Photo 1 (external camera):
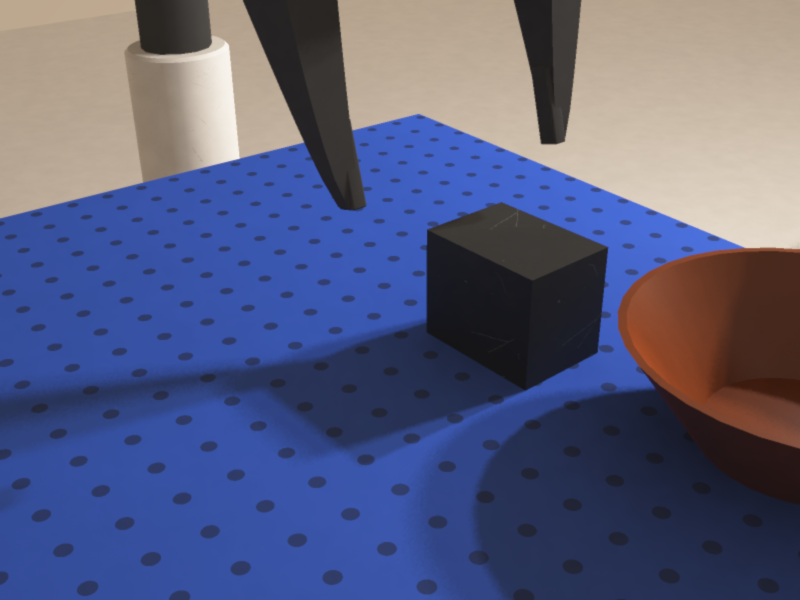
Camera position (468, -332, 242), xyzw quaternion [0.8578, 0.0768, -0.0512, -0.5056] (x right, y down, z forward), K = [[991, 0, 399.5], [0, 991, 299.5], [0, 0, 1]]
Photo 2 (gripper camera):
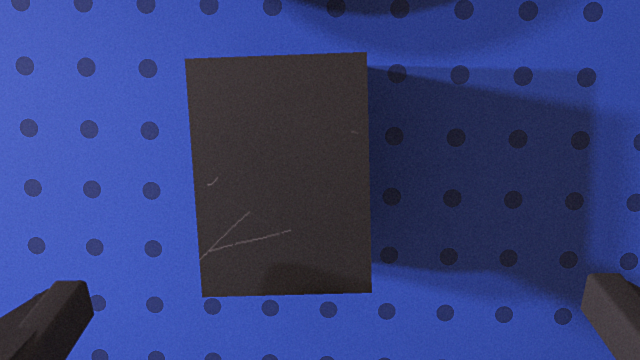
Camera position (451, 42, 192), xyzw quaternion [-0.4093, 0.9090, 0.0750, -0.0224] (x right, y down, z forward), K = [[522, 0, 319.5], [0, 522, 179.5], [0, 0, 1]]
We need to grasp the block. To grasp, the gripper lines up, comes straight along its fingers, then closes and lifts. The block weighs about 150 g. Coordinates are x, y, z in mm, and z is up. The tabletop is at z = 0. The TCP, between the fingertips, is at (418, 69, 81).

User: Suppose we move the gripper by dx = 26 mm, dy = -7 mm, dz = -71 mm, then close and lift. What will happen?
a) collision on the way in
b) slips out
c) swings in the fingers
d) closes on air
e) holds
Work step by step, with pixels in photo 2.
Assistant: Open fingertips: (143, 156) and (455, 150)
Their height above the table: 11 mm
Way in: clear.
The fingers overlap it by 46 mm from their tips.
Width at the pads: 47 mm
Once gripped, the pads press on it head-on.
Weight: about 150 g
Center of mass: (289, 166)
The pads can hold that.
Answer: e
